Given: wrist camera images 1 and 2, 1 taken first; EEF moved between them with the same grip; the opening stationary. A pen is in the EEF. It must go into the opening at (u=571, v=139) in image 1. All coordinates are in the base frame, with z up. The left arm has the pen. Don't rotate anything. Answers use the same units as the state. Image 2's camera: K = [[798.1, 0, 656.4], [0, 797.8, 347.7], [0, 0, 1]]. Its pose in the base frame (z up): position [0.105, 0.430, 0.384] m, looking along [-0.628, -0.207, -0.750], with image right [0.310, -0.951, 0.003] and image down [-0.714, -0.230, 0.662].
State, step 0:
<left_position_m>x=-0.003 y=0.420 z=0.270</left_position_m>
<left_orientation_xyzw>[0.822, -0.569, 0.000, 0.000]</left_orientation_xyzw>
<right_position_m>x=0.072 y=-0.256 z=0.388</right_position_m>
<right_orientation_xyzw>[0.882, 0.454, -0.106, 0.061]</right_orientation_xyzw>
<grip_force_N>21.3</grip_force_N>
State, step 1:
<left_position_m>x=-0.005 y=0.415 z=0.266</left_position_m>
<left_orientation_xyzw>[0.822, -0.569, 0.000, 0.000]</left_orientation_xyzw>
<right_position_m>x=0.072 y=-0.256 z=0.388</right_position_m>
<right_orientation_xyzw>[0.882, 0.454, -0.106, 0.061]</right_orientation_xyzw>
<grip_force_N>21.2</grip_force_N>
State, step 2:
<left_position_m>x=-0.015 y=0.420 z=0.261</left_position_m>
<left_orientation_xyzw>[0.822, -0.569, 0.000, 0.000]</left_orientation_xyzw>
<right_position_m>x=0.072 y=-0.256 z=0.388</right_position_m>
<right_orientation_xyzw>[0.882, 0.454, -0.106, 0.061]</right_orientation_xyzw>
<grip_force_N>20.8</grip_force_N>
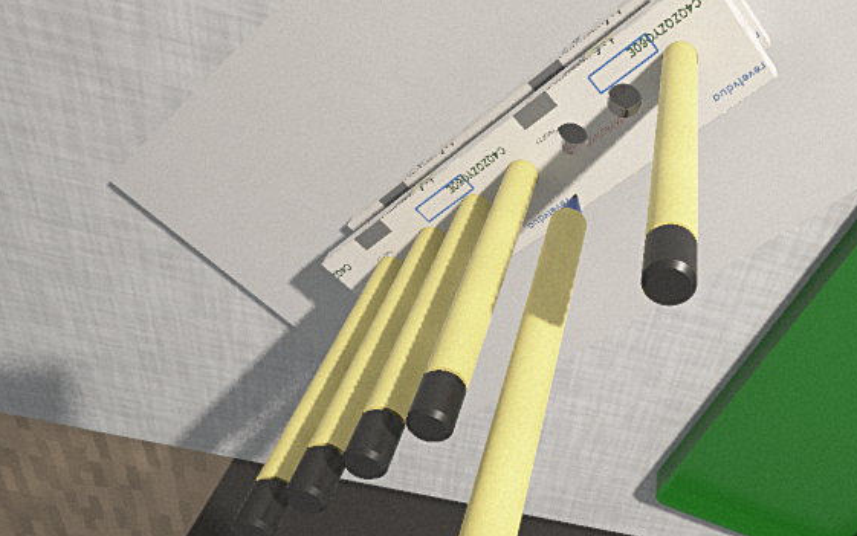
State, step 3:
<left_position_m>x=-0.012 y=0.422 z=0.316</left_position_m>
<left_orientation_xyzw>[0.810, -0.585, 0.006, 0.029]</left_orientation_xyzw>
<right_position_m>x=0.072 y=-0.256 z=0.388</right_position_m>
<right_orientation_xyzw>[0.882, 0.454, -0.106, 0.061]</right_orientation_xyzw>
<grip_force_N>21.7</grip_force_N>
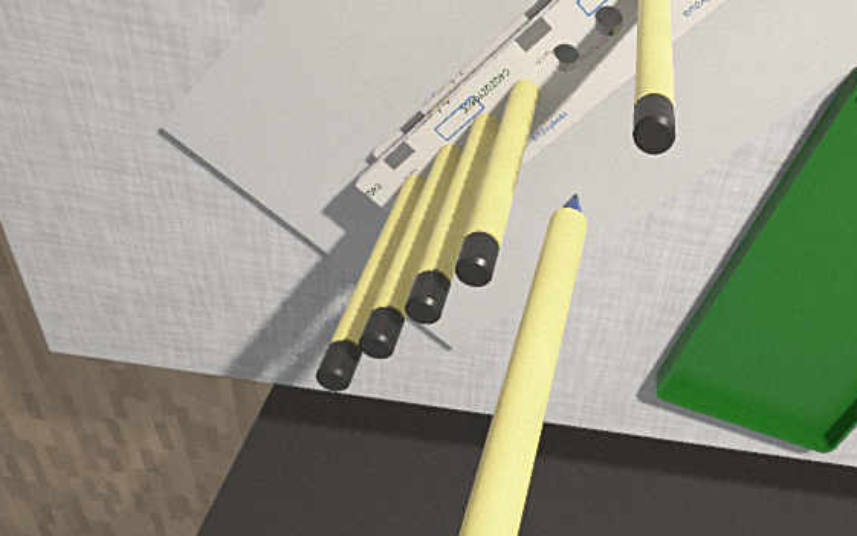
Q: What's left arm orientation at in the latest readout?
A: [0.810, -0.585, 0.006, 0.029]
